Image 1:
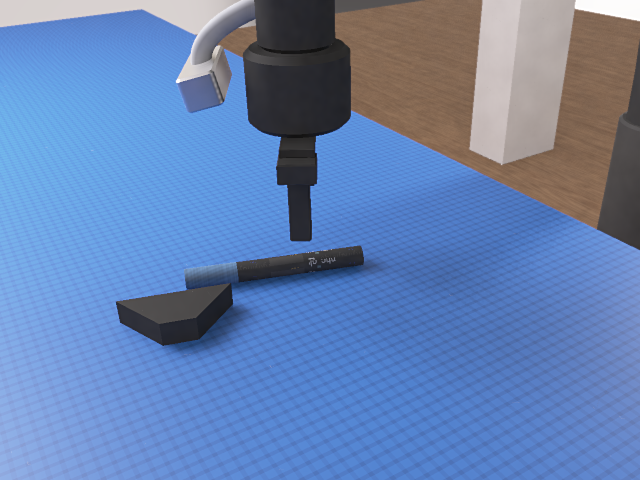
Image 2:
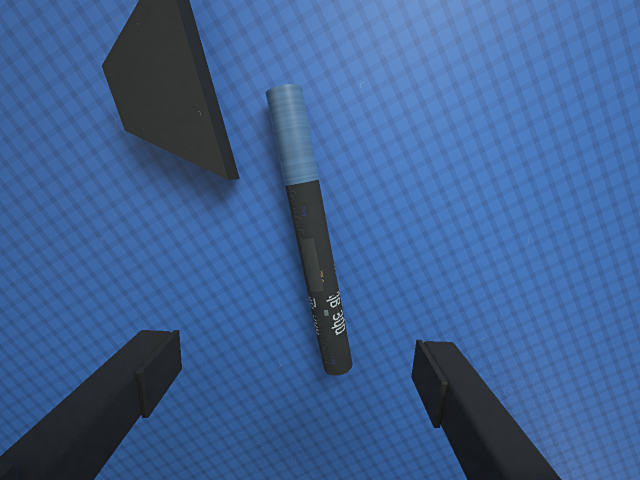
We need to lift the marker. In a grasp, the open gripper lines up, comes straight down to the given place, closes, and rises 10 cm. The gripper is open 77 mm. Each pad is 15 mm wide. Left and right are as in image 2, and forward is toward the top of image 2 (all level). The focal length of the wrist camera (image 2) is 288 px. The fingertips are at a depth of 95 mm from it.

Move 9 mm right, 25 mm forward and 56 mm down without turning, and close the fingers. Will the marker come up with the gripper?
Yes

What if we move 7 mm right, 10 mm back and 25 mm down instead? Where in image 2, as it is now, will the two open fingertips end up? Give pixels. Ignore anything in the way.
[228, 333] and [409, 340]

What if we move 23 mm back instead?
[188, 407] and [408, 415]

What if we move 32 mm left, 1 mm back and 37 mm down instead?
[149, 302] and [318, 309]

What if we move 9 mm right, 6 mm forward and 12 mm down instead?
[218, 314] and [427, 322]

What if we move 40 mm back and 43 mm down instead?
[229, 367] and [380, 373]
